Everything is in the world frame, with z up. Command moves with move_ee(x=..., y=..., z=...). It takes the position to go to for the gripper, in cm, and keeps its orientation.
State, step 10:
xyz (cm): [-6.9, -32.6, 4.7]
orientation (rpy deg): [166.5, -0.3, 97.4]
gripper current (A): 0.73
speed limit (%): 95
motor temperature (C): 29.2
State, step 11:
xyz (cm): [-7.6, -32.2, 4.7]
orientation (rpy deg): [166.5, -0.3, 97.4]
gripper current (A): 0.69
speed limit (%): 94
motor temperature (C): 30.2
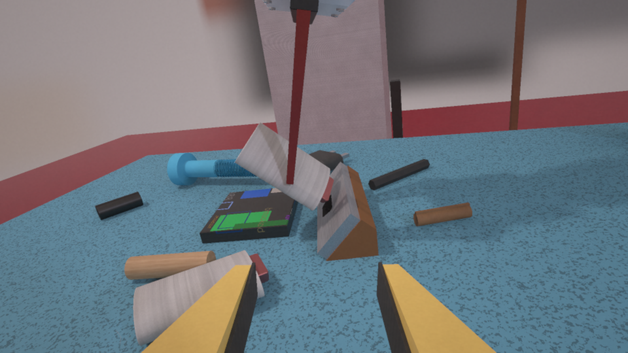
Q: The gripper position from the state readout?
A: [-7.6, -32.2, 4.7]
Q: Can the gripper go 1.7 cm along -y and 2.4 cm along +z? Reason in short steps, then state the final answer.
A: Now at [-7.6, -32.2, 4.7]
Move by [0.0, -1.7, 2.4]
x: -7.6 + 0.0 = -7.6
y: -32.2 - 1.7 = -33.9
z: 4.7 + 2.4 = 7.1
Answer: move_ee(x=-7.6, y=-33.9, z=7.1)
